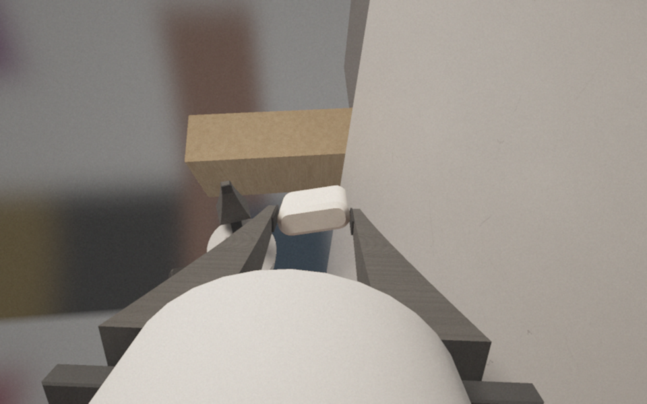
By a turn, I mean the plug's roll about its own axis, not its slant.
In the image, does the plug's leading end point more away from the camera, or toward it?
Away

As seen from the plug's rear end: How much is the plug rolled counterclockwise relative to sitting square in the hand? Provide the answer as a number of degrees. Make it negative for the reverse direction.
11
